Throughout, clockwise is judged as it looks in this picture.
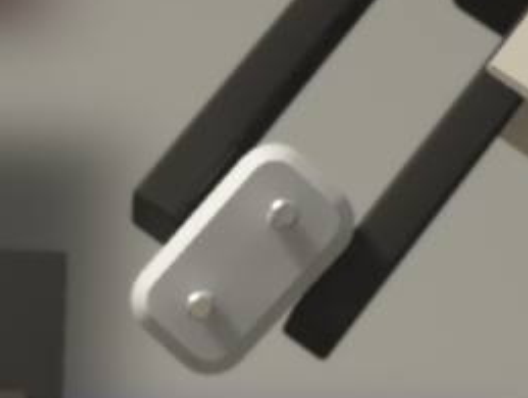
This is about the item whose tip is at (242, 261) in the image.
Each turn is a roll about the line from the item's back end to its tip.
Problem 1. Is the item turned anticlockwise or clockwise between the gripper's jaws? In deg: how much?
clockwise, 6 degrees
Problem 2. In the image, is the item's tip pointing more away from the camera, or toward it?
toward
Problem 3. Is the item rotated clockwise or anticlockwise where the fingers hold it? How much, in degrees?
clockwise, 6 degrees
